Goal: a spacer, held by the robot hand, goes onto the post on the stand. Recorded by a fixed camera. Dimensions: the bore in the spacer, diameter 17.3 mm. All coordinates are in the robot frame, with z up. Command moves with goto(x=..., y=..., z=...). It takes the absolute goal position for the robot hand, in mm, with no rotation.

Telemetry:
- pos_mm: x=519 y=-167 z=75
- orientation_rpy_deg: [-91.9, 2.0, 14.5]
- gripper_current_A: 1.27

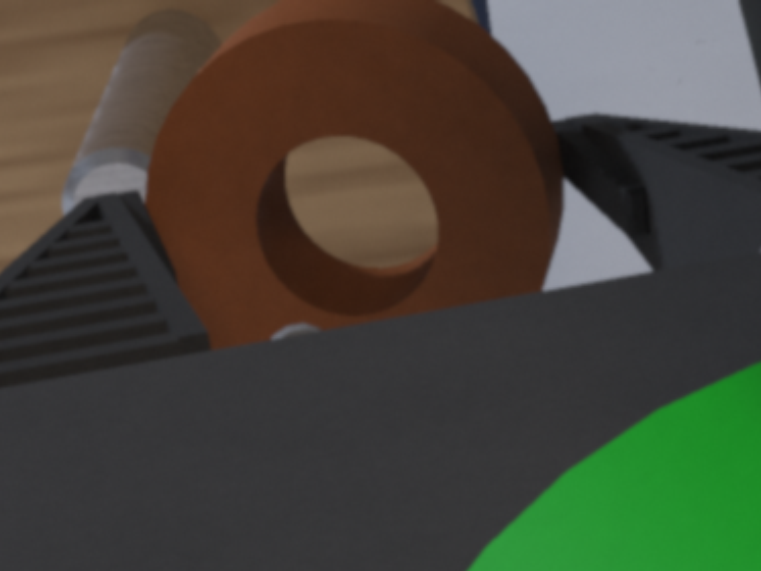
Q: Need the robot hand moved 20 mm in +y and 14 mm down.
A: goto(x=519, y=-147, z=61)
